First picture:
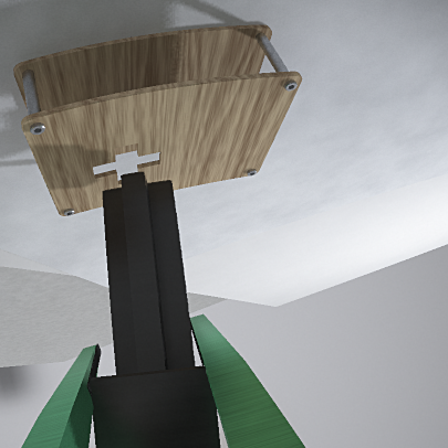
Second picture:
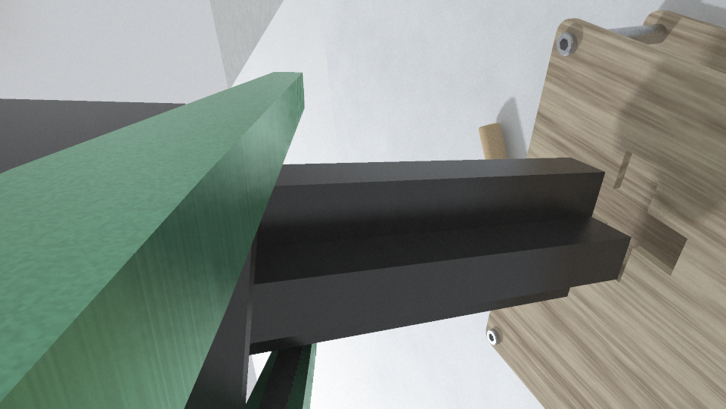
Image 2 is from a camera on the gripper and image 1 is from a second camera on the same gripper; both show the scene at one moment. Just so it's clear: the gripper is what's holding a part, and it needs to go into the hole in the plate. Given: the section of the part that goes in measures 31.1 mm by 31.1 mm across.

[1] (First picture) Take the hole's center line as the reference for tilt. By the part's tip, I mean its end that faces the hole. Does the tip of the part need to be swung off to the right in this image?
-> No.

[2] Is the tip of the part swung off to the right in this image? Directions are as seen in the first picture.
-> Yes.

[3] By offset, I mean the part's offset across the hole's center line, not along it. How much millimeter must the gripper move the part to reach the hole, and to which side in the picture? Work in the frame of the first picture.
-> 1.5 mm to the left

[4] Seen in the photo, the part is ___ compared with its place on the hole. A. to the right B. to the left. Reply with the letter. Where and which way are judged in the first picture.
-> A

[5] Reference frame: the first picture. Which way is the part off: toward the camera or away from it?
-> Away from the camera, 3.8 mm.

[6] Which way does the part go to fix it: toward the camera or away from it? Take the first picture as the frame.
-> Toward the camera, 3.8 mm.

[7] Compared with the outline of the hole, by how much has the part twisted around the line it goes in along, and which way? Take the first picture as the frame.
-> Anticlockwise, 8.6°.
